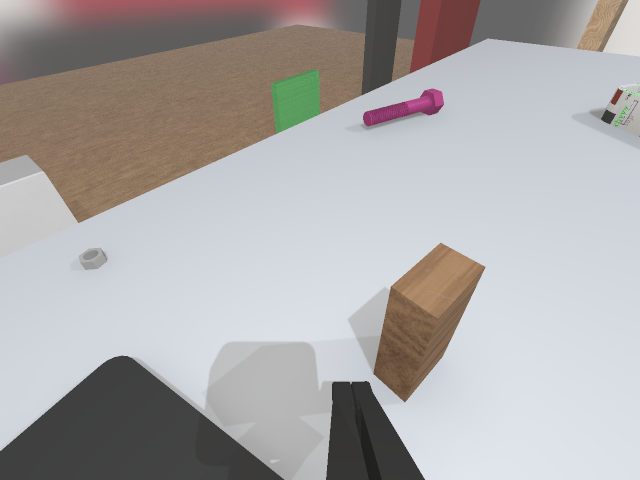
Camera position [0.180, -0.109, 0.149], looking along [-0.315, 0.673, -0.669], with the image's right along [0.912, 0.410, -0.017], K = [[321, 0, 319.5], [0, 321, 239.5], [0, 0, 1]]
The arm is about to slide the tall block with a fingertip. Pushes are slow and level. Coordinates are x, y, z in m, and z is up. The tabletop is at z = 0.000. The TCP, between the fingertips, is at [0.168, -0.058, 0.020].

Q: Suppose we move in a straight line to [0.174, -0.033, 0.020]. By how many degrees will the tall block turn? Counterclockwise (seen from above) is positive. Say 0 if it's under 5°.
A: -15
